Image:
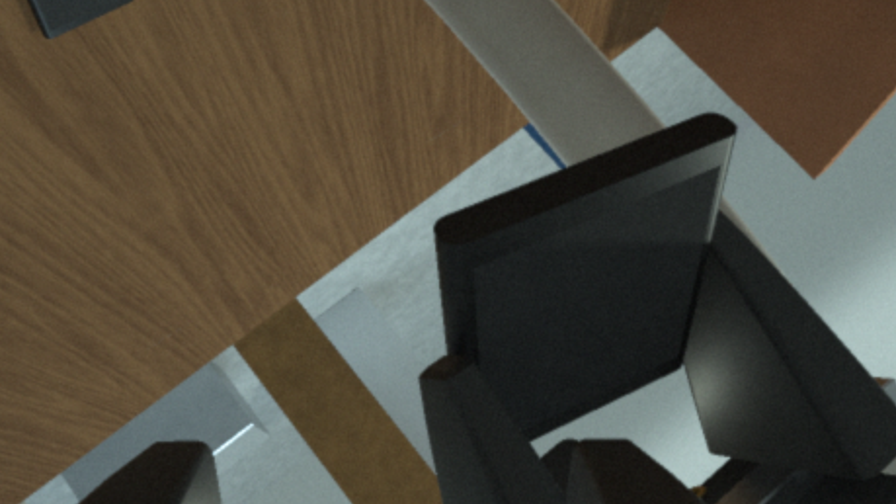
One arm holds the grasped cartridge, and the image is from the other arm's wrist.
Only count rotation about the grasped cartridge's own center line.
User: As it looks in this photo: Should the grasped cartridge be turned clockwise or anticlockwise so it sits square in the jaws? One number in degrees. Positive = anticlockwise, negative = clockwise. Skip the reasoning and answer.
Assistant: 13
